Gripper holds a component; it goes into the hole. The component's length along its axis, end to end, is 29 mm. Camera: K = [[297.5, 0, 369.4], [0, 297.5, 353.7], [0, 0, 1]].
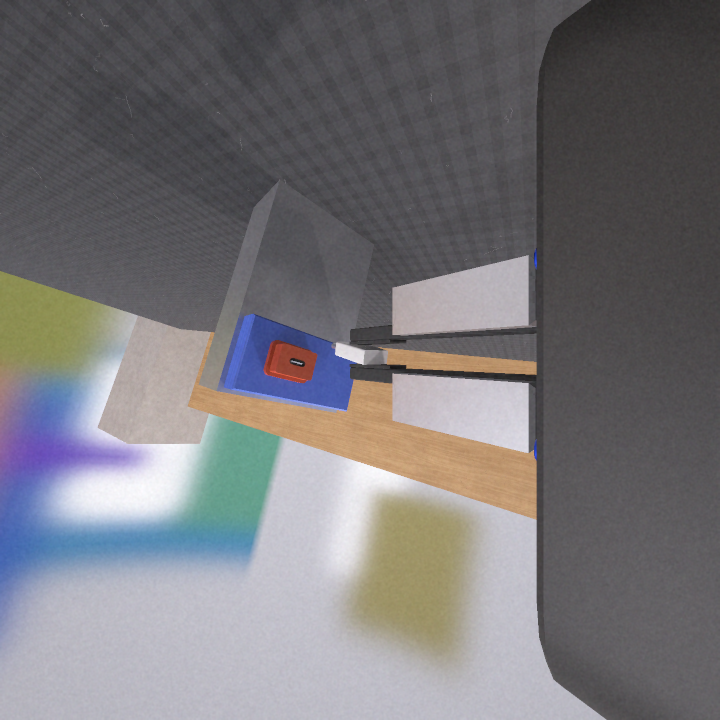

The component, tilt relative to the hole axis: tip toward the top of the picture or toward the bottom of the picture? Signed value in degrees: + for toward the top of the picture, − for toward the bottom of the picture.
11
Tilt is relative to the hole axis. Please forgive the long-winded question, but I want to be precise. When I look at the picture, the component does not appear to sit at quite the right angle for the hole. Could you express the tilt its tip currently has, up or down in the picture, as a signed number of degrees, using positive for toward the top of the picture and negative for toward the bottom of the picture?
+11°
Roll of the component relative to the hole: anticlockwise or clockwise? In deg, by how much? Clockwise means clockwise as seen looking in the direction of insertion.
Anticlockwise, 16°
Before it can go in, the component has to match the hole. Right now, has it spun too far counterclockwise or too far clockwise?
counterclockwise
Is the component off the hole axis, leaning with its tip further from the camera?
Yes
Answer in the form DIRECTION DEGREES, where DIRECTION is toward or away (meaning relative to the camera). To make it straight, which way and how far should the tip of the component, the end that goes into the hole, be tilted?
toward 4
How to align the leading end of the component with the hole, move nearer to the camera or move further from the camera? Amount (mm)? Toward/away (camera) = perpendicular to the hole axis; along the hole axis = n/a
Nearer, 5 mm
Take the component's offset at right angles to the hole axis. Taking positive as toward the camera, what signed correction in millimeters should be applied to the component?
+5 mm
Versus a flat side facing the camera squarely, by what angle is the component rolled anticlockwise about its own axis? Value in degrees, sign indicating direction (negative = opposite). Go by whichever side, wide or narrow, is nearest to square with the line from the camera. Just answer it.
14
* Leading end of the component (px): (338, 345)
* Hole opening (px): (297, 362)
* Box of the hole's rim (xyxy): [290, 358, 304, 366]
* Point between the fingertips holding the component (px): (357, 354)
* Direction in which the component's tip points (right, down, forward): [-0.59, -0.18, 0.79]
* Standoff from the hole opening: 32 mm
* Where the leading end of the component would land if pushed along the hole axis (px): (305, 347)
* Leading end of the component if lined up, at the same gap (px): (329, 364)
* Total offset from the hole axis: 10 mm
